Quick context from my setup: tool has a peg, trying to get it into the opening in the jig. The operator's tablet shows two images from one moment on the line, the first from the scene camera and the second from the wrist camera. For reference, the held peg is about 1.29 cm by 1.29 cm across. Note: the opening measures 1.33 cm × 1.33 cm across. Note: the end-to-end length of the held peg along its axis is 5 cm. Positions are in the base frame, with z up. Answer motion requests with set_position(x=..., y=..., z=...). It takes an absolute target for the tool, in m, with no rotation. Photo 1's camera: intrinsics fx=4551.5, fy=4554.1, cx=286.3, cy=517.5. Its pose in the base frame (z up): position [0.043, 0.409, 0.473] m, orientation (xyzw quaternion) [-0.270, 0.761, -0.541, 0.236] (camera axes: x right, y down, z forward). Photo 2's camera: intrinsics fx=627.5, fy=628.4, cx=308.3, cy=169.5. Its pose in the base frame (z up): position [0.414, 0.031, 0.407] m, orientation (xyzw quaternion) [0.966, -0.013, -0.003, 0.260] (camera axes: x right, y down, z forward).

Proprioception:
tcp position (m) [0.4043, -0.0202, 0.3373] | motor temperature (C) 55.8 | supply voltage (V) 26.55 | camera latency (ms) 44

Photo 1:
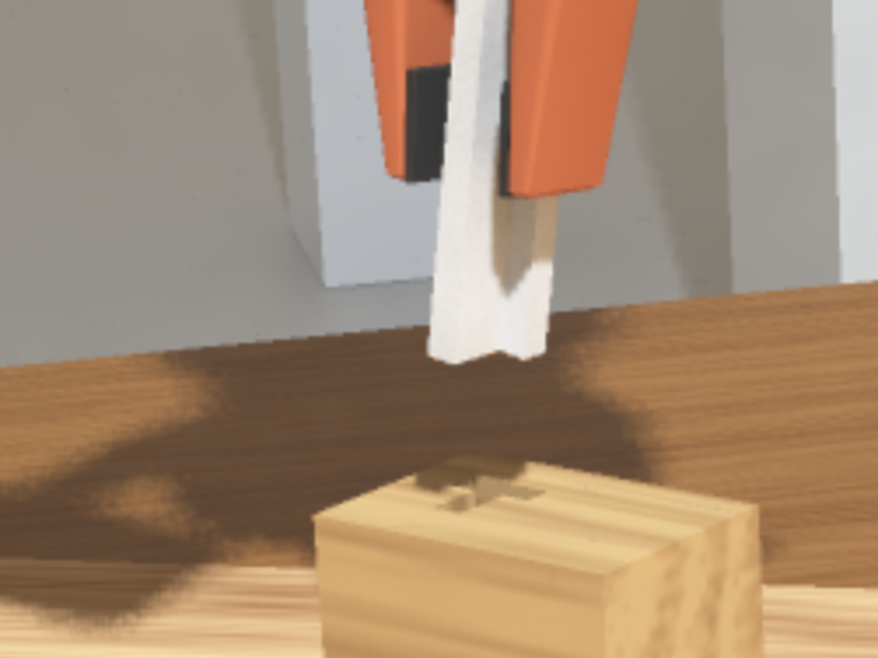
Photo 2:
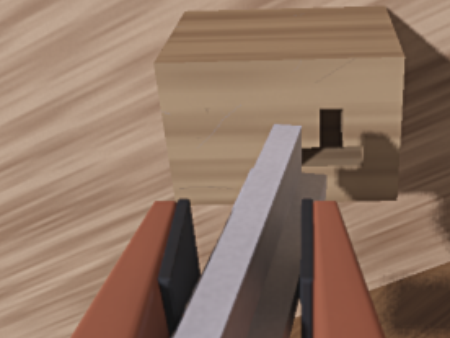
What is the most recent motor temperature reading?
55.8 C
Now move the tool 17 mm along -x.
set_position(x=0.3873, y=-0.0202, z=0.3373)
